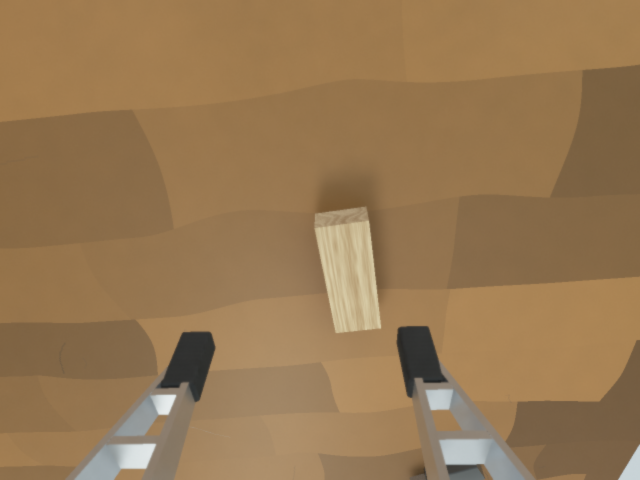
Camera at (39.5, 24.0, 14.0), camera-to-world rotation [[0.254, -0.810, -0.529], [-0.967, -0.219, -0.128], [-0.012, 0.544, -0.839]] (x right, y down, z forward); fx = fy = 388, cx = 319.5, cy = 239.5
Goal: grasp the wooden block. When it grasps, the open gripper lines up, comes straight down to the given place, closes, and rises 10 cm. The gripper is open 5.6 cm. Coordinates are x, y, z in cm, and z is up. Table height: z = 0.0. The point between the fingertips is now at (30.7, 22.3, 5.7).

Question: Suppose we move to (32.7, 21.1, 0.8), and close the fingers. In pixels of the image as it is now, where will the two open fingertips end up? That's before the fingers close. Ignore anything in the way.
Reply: (281, 215) and (425, 210)

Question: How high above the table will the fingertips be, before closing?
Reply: 0.8 cm

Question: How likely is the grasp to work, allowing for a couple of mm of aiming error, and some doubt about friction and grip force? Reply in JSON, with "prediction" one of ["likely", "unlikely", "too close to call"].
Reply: {"prediction": "too close to call"}
